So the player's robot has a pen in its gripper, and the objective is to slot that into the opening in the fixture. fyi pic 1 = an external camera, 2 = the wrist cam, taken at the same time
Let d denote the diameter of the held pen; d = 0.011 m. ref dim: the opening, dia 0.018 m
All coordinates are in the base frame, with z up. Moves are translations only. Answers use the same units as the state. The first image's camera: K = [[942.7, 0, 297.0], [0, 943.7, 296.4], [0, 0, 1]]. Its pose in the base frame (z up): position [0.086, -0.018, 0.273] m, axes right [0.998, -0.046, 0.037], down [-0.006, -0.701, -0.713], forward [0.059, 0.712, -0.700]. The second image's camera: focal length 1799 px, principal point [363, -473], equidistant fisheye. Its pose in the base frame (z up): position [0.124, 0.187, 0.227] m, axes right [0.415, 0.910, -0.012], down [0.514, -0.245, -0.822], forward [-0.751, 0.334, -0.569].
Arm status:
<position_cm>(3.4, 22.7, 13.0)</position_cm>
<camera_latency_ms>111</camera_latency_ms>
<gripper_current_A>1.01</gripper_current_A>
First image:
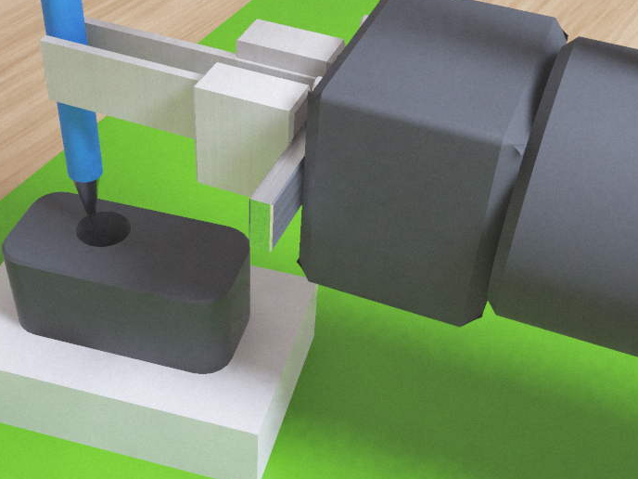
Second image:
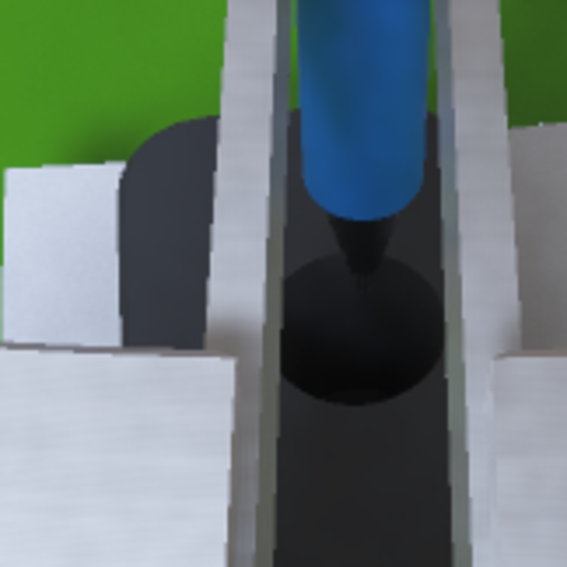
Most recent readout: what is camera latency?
111 ms
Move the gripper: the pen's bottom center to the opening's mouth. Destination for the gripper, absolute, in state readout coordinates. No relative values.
(3.8, 22.4, 13.0)
